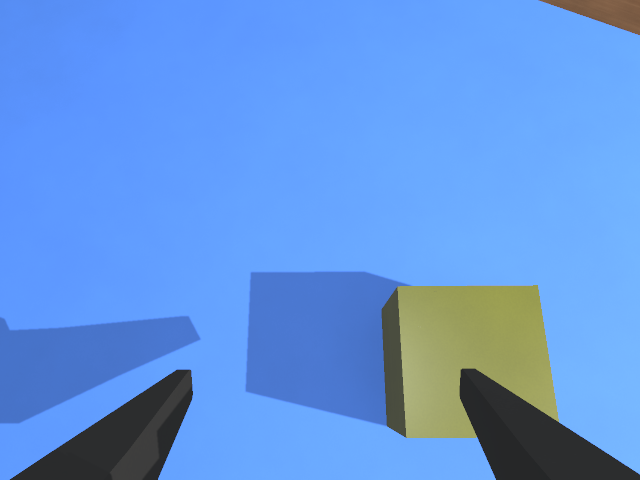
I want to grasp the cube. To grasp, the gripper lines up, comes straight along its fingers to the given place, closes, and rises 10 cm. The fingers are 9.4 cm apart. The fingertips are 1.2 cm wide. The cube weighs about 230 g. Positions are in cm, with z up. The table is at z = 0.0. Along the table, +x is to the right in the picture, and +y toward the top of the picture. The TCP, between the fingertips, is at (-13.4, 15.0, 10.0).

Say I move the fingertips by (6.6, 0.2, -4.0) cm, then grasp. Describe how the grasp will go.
It's held firmly, and lifts cleanly.
